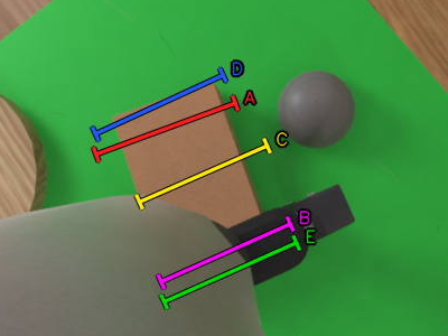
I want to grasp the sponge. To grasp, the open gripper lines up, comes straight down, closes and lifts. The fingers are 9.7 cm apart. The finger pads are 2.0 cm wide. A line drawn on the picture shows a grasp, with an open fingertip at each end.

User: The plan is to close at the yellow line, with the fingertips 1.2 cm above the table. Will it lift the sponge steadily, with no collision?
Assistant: Yes.
